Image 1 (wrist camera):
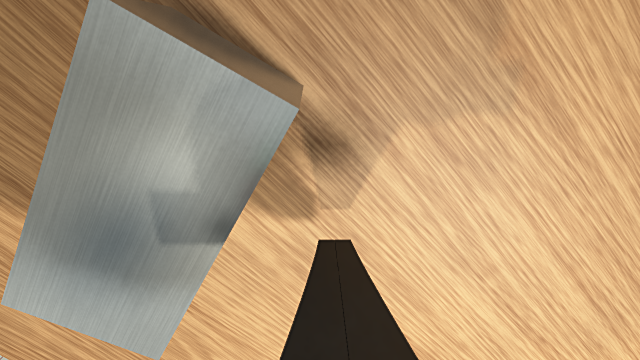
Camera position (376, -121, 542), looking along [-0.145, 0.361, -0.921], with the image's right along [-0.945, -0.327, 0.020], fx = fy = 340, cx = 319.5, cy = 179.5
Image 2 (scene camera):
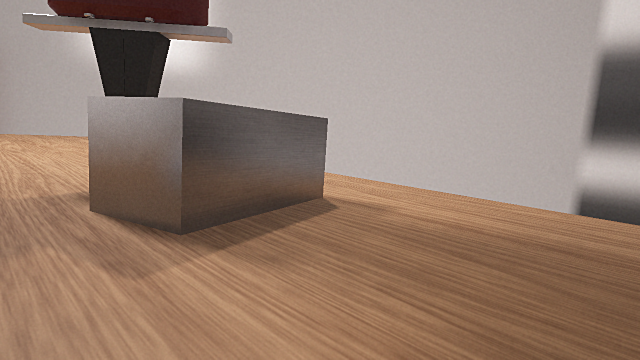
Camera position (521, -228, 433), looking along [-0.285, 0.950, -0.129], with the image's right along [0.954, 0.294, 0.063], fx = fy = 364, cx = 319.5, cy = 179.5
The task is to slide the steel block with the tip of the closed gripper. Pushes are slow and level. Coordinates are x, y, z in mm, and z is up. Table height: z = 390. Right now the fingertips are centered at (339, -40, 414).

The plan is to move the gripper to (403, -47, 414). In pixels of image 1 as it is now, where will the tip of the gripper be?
(193, 197)

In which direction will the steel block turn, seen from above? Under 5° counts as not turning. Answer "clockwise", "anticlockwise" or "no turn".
no turn
